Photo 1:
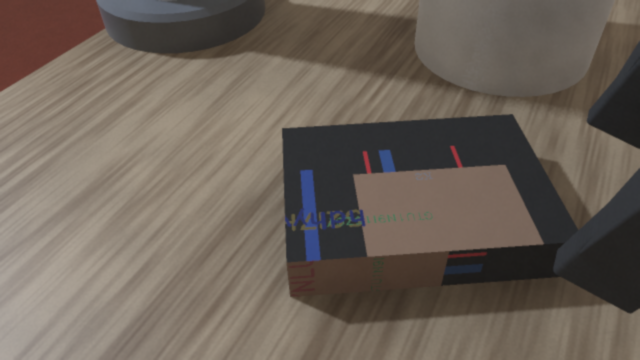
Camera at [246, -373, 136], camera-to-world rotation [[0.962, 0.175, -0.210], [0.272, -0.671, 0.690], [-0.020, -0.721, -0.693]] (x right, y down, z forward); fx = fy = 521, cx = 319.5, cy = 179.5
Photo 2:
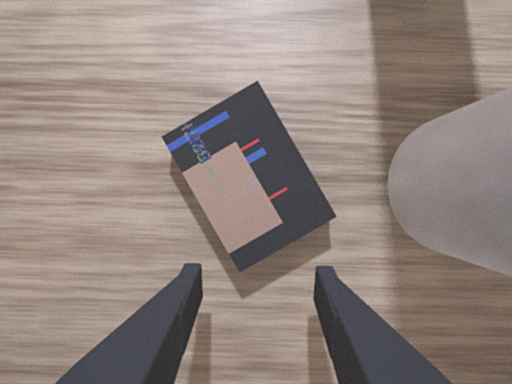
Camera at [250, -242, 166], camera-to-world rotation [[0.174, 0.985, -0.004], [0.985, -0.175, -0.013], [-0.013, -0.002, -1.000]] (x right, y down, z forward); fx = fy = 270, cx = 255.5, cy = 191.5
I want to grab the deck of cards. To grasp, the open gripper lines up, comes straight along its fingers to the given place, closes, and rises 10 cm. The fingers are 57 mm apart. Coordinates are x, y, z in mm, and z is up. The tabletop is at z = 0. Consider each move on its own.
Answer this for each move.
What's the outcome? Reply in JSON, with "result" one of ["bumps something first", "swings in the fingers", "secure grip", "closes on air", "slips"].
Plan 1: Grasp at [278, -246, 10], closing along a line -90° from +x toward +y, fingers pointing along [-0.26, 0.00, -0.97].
{"result": "bumps something first"}
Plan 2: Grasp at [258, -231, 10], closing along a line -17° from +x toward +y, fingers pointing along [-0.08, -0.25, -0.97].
{"result": "bumps something first"}
